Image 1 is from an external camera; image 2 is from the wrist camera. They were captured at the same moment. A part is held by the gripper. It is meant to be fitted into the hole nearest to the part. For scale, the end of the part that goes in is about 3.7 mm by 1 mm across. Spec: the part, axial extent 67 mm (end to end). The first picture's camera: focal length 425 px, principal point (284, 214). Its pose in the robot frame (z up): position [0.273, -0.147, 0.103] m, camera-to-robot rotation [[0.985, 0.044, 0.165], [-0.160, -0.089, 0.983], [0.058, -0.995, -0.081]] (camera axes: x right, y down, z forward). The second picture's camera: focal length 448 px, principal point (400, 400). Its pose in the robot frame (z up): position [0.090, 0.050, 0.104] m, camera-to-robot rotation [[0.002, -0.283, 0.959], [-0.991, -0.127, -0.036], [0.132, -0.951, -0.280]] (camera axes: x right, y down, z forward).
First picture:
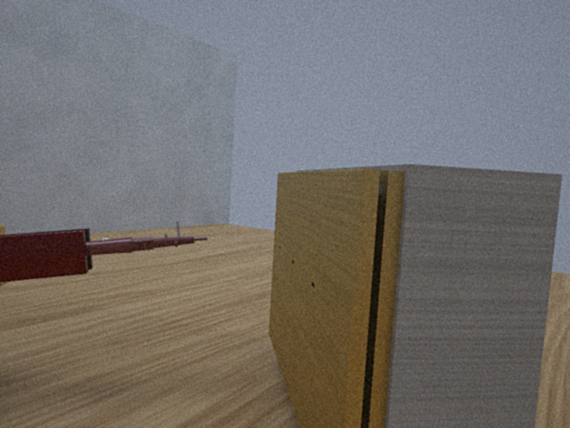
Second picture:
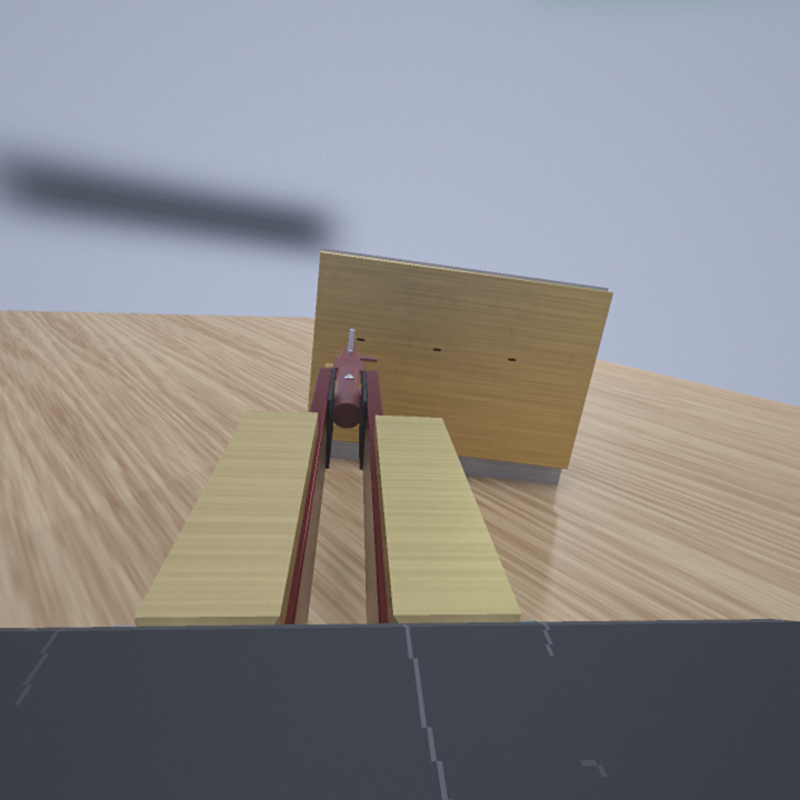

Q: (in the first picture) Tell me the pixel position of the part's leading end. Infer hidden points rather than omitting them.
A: (207, 238)

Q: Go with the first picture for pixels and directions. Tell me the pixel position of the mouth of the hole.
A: (279, 247)

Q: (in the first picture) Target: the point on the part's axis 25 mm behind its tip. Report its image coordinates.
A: (154, 242)

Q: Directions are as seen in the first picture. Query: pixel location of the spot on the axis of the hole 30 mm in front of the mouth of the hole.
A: (220, 245)

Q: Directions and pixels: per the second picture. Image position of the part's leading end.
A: (350, 345)

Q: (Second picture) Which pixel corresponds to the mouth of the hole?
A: (360, 339)

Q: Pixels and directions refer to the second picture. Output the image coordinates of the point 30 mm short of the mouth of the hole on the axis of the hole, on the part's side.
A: (354, 350)

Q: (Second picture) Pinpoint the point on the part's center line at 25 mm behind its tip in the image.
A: (349, 365)

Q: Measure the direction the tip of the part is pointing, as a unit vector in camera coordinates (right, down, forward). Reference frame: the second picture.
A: [-0.09, -0.39, 0.92]

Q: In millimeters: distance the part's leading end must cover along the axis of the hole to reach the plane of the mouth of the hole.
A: 36.6 mm

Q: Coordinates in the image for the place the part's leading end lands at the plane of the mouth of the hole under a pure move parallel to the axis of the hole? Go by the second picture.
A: (358, 332)

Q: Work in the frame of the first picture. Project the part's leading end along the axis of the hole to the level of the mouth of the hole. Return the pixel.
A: (279, 241)

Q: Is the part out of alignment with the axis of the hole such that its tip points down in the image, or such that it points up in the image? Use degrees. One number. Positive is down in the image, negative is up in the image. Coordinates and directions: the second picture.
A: -6.8

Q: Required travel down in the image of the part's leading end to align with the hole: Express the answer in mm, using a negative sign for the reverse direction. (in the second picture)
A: 3.2

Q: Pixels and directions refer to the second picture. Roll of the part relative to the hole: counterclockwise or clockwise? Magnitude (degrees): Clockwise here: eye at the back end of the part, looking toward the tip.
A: Can't tell exactly from this view: somewhere between 10.0° clockwise and 24.0° counterclockwise. I'd look again from closer, or from another side.

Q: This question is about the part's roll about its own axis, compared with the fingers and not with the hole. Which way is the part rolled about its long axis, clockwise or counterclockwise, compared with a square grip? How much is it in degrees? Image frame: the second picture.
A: Can't tell exactly from this view: probably between 18.0° clockwise and 16.0° counterclockwise. A closer look or another angle would help.

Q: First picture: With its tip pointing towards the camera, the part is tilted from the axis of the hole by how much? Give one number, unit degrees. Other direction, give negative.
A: -5.1

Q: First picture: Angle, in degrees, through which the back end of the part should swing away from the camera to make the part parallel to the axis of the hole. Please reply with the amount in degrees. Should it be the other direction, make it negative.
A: 5.1

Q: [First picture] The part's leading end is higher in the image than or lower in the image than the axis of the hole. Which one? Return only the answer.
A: Higher

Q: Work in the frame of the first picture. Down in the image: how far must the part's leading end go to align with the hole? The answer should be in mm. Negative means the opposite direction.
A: 3.3

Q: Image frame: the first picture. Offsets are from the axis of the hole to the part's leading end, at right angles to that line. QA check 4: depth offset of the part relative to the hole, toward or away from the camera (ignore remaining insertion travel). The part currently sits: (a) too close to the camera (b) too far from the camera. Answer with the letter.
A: b
